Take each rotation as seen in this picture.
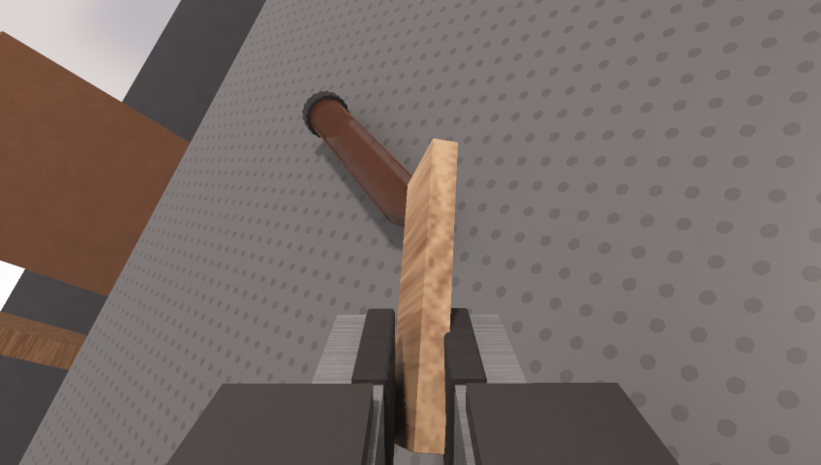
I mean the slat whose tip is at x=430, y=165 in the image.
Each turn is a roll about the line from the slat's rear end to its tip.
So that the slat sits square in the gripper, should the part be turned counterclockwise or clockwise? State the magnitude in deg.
13° counterclockwise

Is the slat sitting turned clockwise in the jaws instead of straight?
yes
